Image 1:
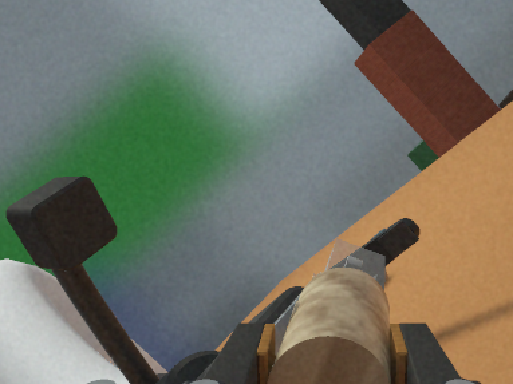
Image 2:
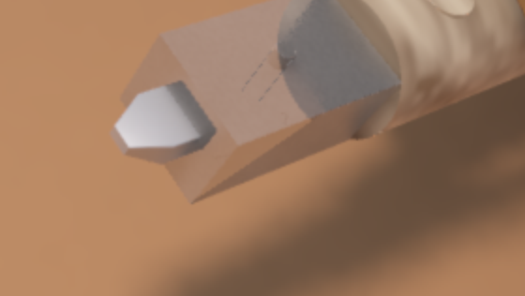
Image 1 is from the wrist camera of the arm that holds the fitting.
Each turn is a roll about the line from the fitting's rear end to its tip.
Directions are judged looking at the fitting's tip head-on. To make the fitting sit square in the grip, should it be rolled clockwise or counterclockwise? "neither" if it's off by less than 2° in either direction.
clockwise
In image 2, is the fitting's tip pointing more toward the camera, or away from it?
toward
